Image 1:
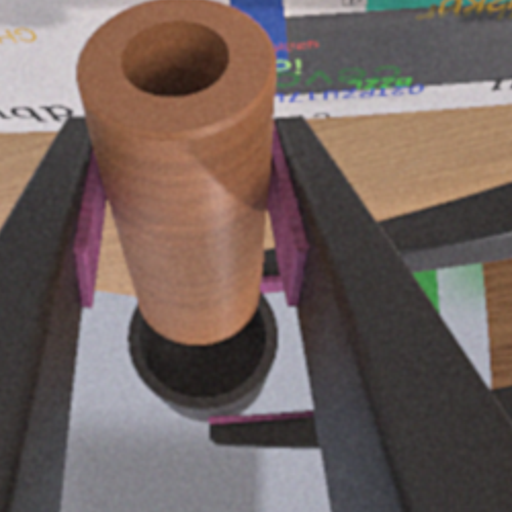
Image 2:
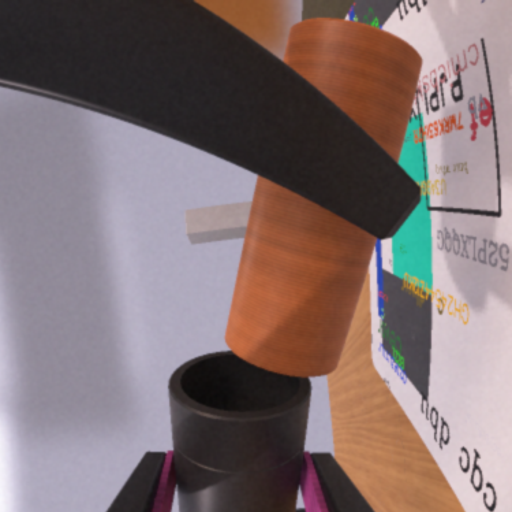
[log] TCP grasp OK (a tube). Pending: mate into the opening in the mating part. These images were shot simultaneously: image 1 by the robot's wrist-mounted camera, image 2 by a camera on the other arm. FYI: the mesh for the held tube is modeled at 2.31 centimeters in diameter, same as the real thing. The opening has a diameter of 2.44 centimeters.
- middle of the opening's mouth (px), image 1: [202, 336]
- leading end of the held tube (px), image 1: [197, 287]
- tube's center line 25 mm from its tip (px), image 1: [190, 218]
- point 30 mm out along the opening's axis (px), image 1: [194, 299]
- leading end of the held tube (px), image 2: [282, 347]
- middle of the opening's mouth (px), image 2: [240, 379]
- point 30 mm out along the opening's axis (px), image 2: [243, 230]
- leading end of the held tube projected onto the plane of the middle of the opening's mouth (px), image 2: [279, 379]
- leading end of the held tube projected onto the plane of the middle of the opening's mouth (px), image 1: [199, 296]

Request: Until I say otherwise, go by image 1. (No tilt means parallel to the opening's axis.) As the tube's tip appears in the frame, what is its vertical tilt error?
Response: Tip tilted down

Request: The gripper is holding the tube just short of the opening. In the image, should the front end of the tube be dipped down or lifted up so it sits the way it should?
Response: up

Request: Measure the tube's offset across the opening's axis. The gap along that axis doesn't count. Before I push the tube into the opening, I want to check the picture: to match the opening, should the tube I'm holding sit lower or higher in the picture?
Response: lower

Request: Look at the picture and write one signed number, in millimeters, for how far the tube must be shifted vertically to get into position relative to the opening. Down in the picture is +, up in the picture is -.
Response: +8.1 mm
